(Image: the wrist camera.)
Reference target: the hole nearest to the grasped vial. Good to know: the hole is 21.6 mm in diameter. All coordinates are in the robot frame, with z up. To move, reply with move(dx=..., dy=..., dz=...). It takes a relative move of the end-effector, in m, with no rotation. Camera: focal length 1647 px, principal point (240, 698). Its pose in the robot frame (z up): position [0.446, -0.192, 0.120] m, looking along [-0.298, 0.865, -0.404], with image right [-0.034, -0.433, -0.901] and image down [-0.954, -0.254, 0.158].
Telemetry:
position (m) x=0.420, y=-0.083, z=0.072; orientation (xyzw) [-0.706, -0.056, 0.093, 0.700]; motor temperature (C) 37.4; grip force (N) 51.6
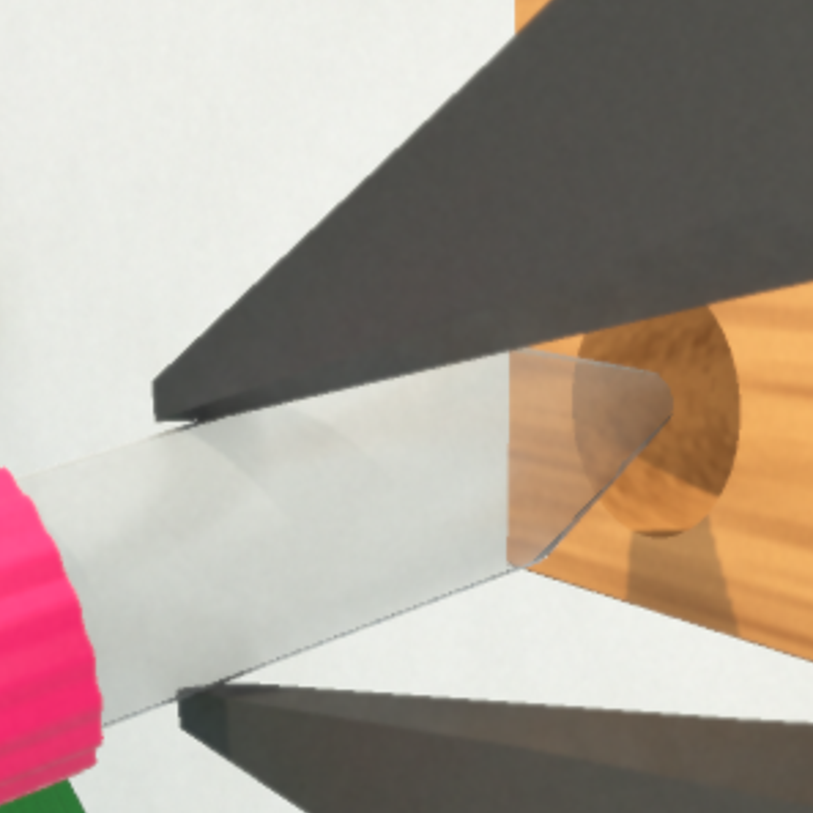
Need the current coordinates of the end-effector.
x=0.420, y=-0.083, z=0.072

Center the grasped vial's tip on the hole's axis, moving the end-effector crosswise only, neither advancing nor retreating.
move(dx=-0.001, dy=0.001, dz=0.000)
